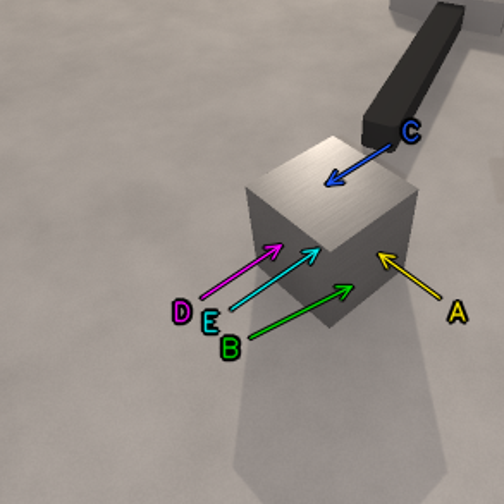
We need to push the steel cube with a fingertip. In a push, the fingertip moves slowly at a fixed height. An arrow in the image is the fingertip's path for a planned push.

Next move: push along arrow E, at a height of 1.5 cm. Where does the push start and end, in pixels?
From (231, 309) to (317, 249)

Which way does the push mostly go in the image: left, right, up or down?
right

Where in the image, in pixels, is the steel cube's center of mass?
(331, 230)

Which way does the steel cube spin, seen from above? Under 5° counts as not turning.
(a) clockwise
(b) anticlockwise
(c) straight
c
